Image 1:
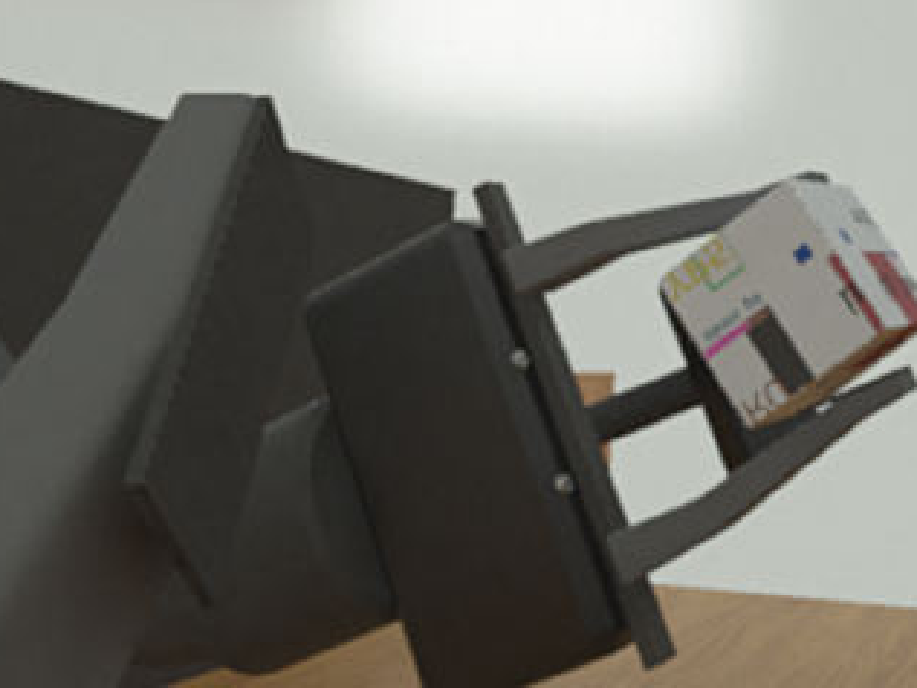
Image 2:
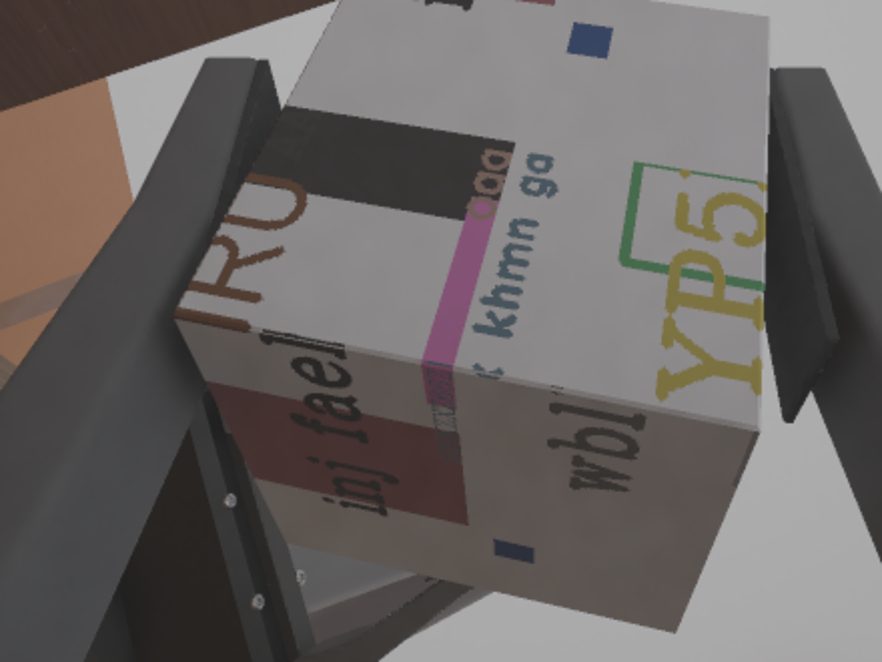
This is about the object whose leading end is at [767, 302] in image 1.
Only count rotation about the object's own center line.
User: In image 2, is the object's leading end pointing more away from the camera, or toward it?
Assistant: away
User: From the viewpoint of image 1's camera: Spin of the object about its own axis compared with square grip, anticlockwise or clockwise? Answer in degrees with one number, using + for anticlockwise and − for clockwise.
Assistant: 11
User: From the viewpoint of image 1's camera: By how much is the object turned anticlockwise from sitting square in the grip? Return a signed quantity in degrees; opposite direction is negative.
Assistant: 11
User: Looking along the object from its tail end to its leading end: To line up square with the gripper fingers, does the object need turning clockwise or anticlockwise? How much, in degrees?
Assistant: anticlockwise, 11°
